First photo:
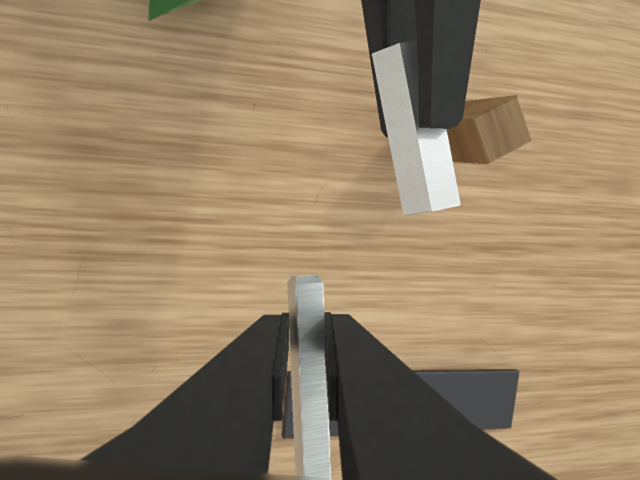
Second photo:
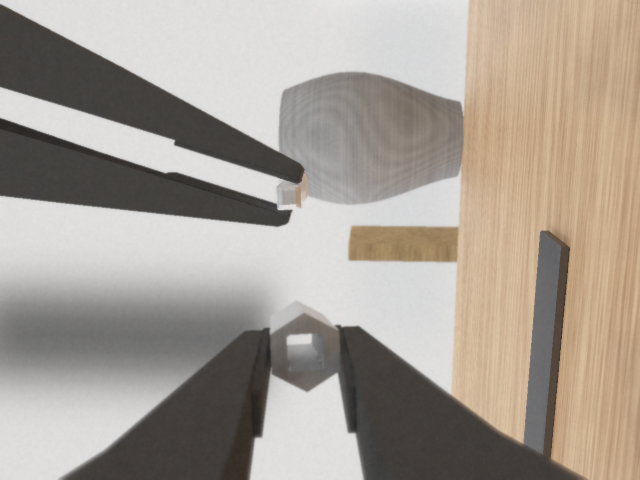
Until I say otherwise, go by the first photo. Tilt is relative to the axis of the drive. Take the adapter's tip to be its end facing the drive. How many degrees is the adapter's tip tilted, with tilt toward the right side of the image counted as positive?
9°
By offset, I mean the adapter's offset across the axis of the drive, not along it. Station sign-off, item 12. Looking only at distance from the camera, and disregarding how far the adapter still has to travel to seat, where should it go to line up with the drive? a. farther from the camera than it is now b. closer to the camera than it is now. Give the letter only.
b
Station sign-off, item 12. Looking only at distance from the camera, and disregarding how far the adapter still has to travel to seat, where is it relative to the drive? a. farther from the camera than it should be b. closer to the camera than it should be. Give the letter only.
a
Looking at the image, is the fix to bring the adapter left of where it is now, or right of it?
The fix is to bring it left.
